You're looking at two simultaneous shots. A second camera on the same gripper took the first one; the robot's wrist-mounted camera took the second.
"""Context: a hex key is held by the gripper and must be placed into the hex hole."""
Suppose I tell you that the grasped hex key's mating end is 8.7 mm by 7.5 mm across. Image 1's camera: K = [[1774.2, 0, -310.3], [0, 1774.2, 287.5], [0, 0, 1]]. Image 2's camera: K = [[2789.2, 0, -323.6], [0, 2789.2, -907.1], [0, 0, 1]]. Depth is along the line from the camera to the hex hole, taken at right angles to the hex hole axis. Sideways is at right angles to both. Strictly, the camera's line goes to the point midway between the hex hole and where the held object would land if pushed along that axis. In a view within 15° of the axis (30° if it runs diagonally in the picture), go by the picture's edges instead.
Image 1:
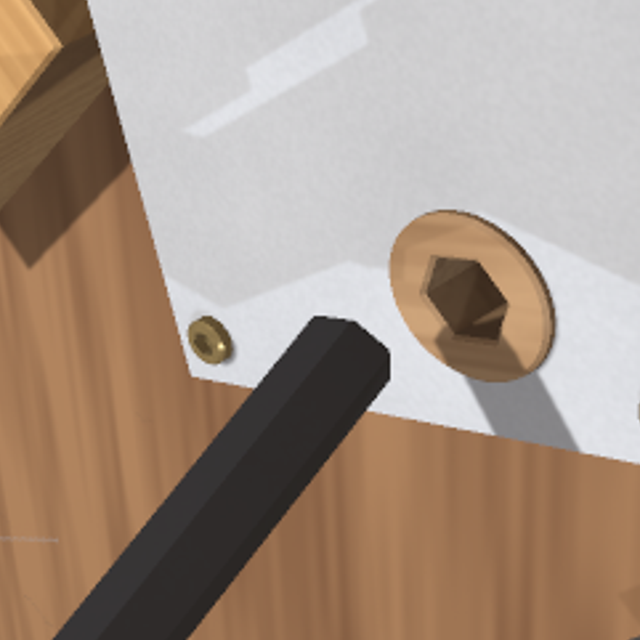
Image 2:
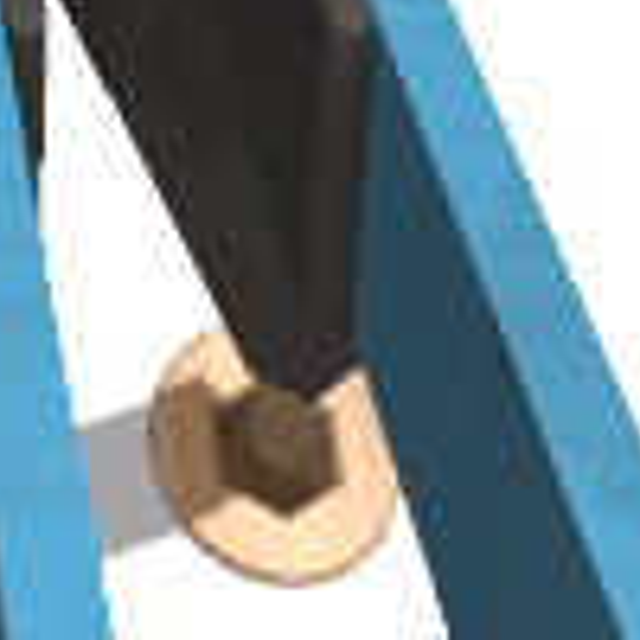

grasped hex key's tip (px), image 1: (355, 343)
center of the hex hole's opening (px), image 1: (463, 300)
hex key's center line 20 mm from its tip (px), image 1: (224, 508)
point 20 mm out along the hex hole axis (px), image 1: (308, 395)
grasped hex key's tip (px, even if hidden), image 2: (303, 337)
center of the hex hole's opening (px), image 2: (276, 445)
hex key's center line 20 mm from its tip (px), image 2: (248, 216)
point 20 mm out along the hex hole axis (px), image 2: (339, 332)
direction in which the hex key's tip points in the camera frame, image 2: [0.32, 0.66, 0.68]
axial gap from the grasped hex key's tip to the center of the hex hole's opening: 11 mm
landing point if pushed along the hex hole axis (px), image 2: (272, 396)
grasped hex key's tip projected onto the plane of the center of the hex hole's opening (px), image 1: (434, 295)
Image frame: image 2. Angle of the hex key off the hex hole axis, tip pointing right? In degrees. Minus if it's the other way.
17
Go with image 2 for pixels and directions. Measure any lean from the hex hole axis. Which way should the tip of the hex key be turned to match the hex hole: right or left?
Left
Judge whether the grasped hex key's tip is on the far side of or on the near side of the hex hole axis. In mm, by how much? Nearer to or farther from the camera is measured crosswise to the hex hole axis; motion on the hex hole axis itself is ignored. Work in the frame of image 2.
far side, 3 mm
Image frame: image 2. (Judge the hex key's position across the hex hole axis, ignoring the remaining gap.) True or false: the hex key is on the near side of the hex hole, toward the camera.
False
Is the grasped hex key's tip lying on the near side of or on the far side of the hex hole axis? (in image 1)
far side
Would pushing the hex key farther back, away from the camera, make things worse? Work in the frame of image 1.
Yes
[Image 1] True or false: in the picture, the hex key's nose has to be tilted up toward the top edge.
False
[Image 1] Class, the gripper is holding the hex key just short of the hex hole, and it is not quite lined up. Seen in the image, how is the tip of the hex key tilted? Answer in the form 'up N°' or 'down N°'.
up 18°
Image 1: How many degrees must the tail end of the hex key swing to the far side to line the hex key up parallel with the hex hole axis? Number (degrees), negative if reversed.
-11
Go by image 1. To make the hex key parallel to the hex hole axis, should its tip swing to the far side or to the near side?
far side
